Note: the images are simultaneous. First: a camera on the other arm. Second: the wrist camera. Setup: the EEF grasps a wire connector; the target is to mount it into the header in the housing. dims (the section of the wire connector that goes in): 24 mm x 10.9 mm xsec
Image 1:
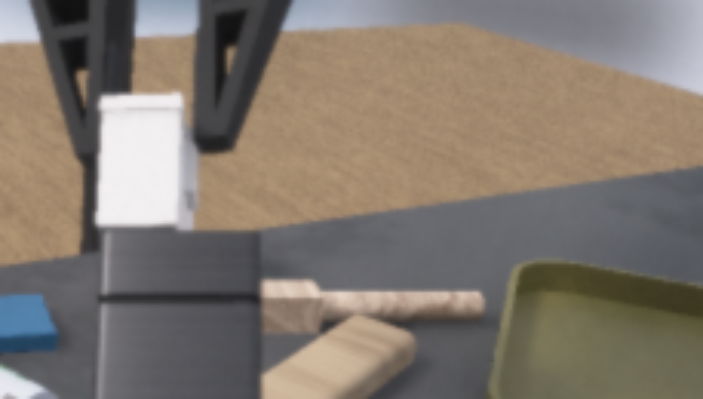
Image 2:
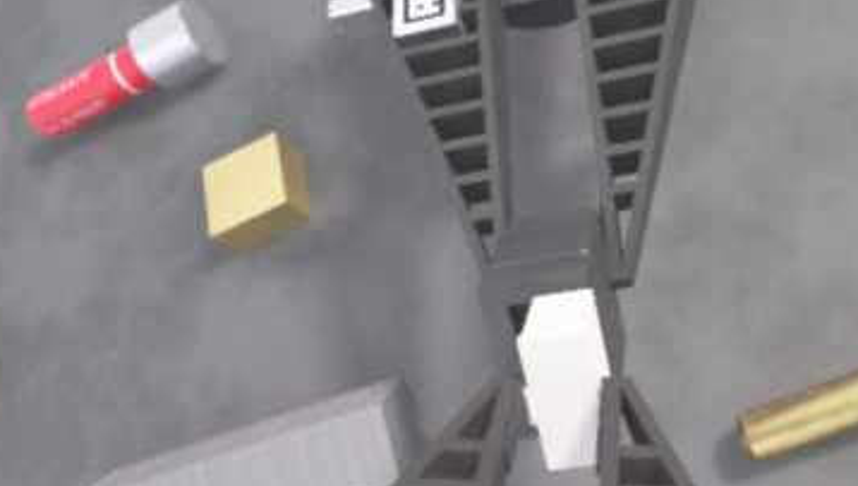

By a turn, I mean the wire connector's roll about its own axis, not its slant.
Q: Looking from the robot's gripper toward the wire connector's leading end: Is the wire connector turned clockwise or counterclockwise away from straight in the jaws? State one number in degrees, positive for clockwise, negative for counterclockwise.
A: -11

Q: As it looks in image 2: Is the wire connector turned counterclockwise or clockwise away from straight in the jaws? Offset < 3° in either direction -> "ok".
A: Counterclockwise

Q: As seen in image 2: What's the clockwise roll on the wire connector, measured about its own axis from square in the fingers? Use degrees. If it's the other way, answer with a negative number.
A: -11

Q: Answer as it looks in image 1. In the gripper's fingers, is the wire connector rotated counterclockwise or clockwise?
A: Clockwise
